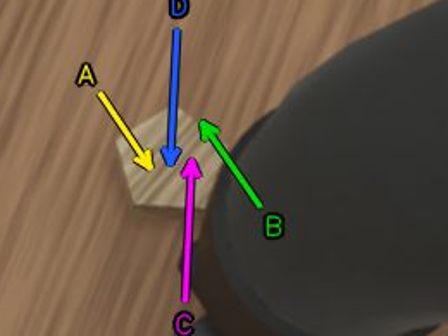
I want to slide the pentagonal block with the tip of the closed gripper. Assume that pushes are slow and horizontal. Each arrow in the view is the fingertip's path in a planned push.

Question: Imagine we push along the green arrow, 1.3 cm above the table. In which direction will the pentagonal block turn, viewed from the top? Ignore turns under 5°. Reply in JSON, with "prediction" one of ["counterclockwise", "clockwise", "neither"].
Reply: {"prediction": "counterclockwise"}

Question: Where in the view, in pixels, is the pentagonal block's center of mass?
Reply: [169, 167]

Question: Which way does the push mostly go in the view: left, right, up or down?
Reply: up
